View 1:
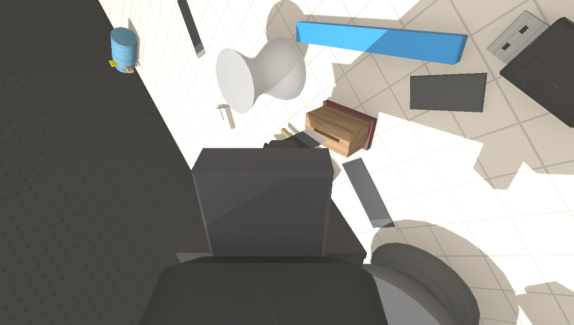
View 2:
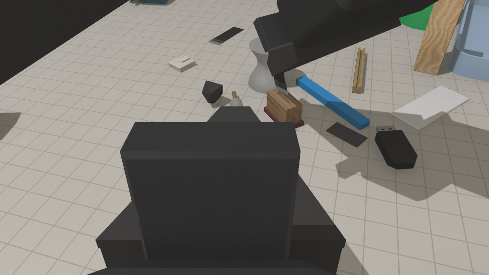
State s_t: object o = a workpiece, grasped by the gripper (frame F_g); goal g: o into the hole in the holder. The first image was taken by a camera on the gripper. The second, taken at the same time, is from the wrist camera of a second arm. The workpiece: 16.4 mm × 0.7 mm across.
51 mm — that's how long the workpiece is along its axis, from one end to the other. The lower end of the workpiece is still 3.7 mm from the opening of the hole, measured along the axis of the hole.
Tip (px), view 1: (317, 134)
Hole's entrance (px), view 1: (325, 134)
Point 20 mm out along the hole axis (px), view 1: (301, 147)
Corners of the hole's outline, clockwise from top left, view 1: (313, 127), (339, 139), (338, 142), (313, 130)
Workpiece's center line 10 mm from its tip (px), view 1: (302, 141)
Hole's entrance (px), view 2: (284, 97)
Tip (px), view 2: (282, 92)
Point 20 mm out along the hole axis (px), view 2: (285, 76)
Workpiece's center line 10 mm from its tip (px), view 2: (279, 81)
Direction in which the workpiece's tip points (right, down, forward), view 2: [0.25, 0.80, 0.54]
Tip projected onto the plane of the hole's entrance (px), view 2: (282, 95)
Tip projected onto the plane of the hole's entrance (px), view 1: (321, 132)

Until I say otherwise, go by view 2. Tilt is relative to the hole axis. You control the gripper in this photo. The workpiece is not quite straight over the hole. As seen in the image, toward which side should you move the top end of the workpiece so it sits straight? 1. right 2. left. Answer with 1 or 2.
1

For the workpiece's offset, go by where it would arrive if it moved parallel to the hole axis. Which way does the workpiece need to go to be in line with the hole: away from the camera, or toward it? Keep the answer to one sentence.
It needs to go toward the camera.

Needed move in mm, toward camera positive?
2.6 mm

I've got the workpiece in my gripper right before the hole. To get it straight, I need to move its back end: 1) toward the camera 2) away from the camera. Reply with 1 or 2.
1

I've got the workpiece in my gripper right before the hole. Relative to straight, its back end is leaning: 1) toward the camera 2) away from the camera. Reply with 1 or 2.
2
